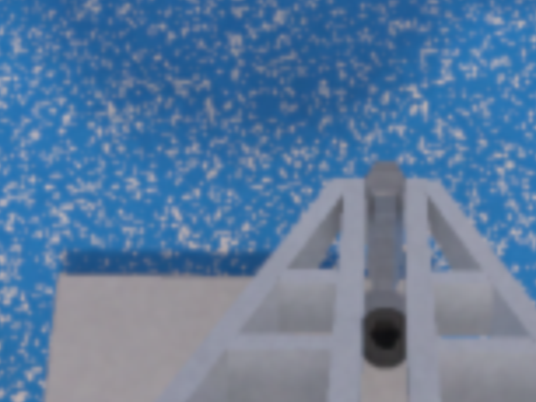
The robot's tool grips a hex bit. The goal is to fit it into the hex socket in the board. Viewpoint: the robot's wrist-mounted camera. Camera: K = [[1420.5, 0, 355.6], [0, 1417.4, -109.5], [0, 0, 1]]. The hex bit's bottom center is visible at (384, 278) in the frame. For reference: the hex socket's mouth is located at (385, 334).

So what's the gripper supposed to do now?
It's lined up and straight, so slide it straight in.
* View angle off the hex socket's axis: 11°
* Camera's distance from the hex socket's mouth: 26.7 cm
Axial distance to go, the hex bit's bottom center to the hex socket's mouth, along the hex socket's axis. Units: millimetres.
Can't tell exactly from nearly end-on: roughly 33 to 61 mm. A side view would settle it.
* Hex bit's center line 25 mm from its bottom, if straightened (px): (384, 236)
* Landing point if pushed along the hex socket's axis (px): (385, 335)
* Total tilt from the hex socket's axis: 0°
